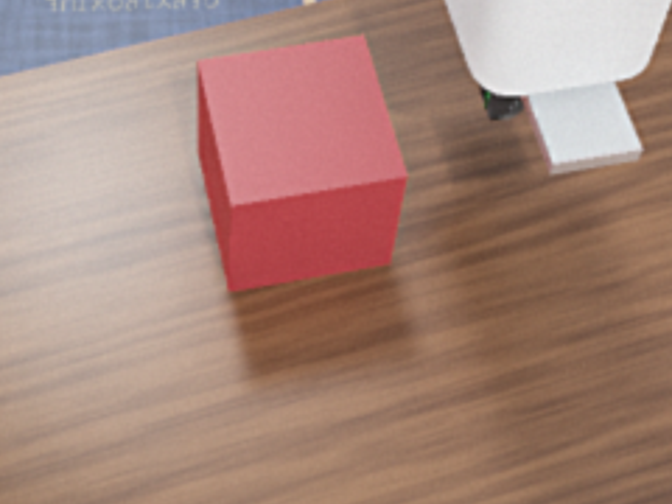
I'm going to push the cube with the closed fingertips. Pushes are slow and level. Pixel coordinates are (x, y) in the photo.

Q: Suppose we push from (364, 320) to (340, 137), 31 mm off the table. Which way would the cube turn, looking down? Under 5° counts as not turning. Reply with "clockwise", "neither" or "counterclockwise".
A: counterclockwise
